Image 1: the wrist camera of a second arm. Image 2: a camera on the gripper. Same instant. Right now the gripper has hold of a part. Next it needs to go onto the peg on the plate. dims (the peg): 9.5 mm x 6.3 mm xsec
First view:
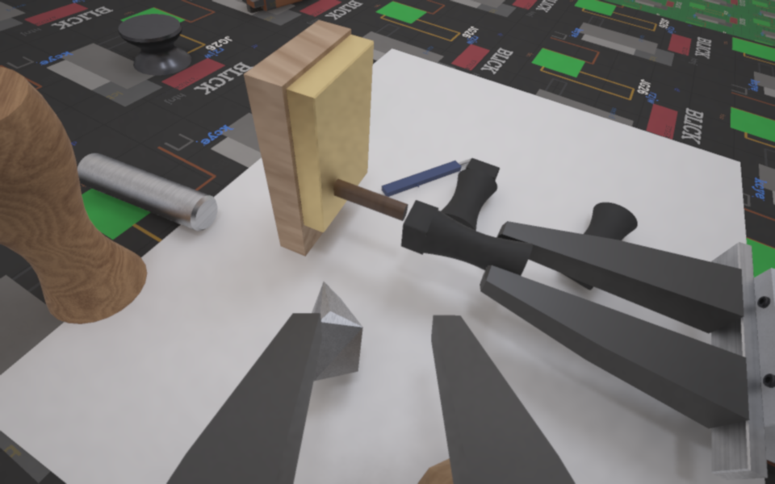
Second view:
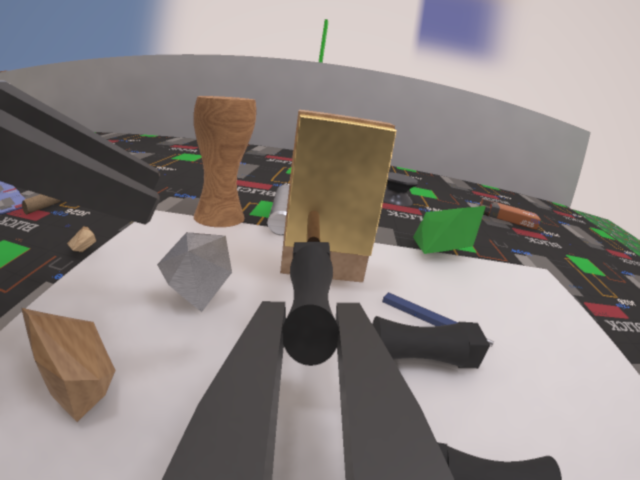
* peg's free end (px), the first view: (405, 212)
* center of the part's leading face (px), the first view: (408, 223)
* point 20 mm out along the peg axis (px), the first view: (445, 227)
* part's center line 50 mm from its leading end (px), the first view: (509, 261)
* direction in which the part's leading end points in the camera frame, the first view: [-0.91, -0.35, 0.20]
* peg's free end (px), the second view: (313, 245)
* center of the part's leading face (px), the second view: (311, 260)
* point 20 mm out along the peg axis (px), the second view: (313, 266)
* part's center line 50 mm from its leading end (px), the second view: (310, 326)
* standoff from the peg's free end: 2.2 mm
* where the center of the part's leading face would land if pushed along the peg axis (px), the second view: (311, 258)
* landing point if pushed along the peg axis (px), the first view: (403, 221)

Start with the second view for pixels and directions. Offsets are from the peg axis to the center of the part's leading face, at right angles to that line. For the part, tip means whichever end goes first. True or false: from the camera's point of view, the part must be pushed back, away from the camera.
False

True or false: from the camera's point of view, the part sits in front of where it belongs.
False

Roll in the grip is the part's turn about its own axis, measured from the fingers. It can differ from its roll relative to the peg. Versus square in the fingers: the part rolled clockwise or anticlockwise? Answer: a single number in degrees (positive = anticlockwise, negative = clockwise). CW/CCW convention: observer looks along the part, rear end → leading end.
+1.0

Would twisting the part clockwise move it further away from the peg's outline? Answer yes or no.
No

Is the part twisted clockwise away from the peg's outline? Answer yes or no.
No

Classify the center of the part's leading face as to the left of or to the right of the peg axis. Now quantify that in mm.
left, 0.6 mm

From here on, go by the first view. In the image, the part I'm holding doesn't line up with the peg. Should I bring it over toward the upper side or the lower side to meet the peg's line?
upper
